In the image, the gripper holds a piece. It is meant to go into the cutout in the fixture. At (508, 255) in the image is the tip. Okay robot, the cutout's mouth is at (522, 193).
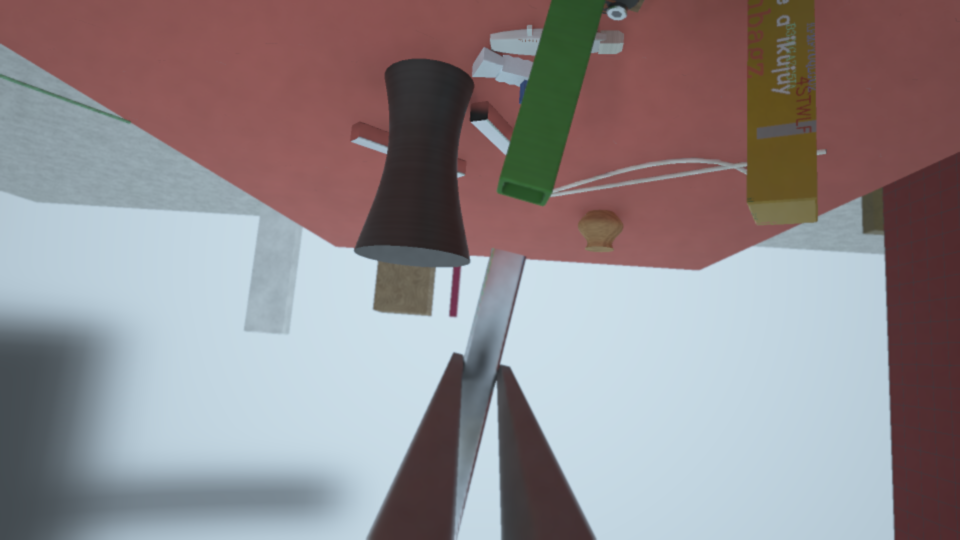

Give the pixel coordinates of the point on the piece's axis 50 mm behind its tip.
(468, 412)
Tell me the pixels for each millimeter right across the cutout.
3.3
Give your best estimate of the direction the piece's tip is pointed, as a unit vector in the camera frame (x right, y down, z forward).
[0.25, -0.96, 0.15]
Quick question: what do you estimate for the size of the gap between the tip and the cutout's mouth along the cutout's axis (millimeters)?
17.1 mm
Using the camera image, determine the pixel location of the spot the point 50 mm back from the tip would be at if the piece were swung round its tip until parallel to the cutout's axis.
(464, 410)
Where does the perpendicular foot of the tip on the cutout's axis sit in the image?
(507, 246)
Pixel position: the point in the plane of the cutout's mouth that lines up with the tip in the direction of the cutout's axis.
(522, 205)
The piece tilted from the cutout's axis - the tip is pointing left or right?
Left
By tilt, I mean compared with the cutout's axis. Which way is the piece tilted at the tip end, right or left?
Left
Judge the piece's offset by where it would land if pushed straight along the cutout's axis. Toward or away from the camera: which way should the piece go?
Toward the camera
